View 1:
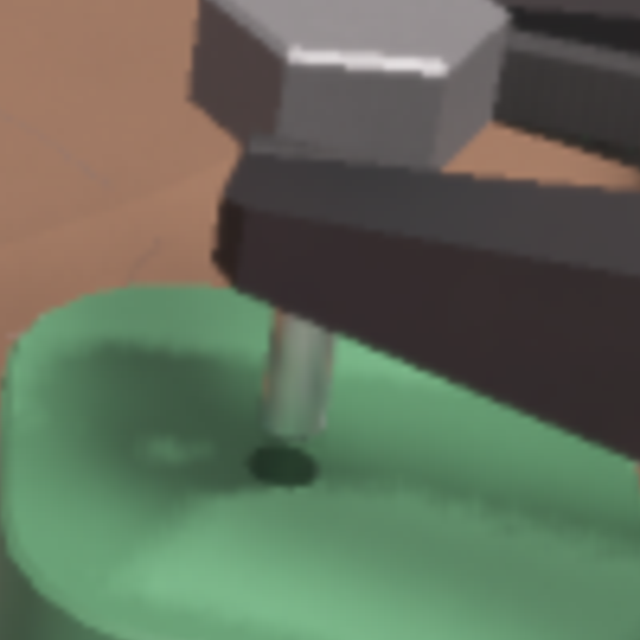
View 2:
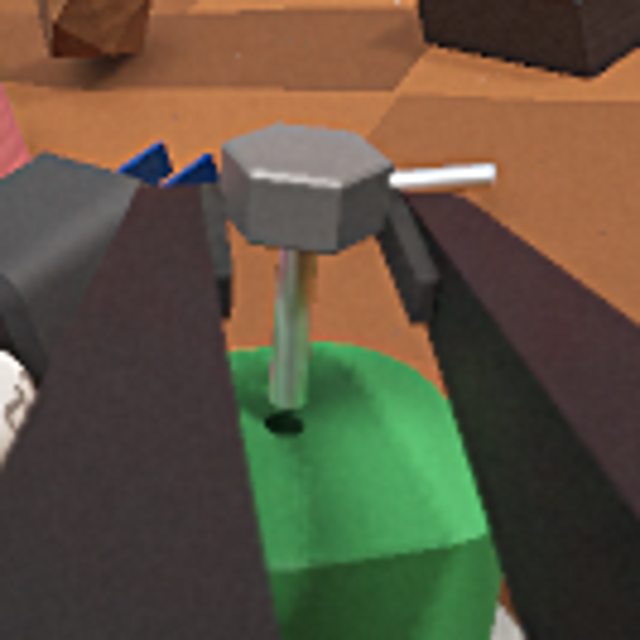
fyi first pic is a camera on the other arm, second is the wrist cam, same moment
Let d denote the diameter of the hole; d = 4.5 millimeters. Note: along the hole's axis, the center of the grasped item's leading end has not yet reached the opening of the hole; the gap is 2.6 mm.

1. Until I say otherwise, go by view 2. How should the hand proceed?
It's lined up and straight, so guide it straight in.
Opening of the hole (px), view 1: (283, 466)
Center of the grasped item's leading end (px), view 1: (289, 430)
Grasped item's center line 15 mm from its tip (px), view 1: (322, 217)
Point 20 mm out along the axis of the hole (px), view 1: (327, 182)
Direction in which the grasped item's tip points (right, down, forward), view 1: [-0.08, 0.88, 0.47]
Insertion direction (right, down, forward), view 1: [-0.08, 0.88, 0.47]
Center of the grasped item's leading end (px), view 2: (286, 404)
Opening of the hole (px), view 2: (284, 425)
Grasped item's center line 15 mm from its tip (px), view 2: (296, 279)
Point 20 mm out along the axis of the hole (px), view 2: (297, 259)
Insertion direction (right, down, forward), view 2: [-0.03, 0.93, 0.35]
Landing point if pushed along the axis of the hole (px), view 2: (284, 425)
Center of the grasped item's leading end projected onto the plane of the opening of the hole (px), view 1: (284, 465)
